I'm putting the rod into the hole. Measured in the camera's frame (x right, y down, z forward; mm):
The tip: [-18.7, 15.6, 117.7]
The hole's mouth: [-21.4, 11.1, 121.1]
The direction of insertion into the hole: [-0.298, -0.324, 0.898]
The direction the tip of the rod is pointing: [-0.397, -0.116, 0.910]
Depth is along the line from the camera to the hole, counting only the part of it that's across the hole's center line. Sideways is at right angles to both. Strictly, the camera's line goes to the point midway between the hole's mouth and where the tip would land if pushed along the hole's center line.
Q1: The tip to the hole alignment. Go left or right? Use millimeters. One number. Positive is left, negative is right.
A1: 0.4
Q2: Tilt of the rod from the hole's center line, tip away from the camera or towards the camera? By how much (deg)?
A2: 10° away
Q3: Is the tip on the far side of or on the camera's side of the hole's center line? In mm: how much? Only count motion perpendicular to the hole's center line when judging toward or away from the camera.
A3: 3.3 mm to the far side
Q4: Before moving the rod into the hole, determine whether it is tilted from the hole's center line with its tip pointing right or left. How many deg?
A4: 9° left
